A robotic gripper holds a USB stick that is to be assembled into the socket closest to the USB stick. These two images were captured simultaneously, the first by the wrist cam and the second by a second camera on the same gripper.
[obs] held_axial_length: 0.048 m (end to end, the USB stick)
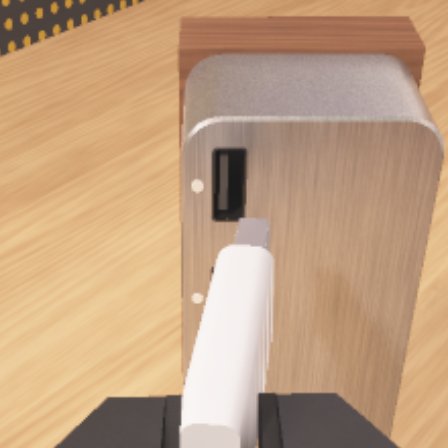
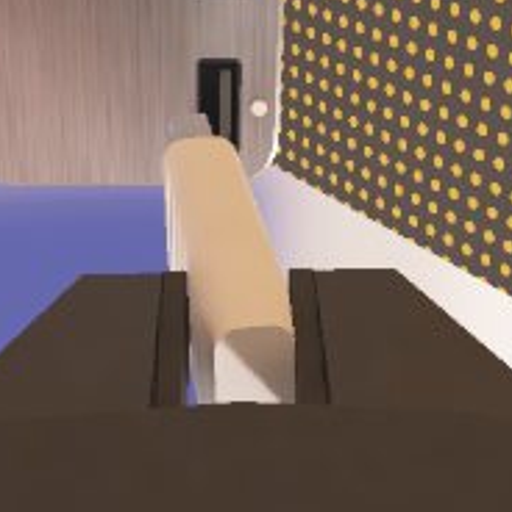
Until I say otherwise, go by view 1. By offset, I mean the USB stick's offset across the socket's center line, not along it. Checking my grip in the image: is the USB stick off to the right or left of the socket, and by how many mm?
Right, 3.4 mm
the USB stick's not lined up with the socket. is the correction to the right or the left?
to the left
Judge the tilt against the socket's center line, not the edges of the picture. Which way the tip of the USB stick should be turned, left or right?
It should be turned to the left.
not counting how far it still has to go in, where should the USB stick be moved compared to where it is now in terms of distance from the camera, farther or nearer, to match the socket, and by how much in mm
nearer, 1.5 mm
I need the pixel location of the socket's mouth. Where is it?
(229, 185)
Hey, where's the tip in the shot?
(254, 253)
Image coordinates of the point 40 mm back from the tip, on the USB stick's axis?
(220, 426)
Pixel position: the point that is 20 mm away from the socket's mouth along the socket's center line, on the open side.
(231, 245)
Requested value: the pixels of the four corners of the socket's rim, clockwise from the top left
(214, 149), (245, 149), (242, 219), (213, 219)
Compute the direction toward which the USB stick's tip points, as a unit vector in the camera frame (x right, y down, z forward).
[0.16, -0.65, 0.74]
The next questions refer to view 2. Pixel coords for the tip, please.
(188, 162)
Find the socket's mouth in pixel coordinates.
(218, 107)
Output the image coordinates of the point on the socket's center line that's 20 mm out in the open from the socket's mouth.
(218, 170)
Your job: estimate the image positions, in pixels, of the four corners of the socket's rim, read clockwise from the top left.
(199, 61), (238, 61), (236, 151), (199, 151)
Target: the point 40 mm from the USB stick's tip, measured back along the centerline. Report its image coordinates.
(240, 348)
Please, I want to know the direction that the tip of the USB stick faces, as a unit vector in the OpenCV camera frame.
[-0.11, -0.51, 0.85]
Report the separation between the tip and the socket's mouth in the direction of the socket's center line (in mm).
20.3 mm
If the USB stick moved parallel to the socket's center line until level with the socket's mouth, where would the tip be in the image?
(191, 98)
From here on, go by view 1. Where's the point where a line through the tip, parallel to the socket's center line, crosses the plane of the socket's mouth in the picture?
(249, 192)
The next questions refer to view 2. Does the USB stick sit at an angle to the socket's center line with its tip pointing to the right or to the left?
Left
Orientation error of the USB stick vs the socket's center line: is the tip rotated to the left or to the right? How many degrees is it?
Left, 7.9°
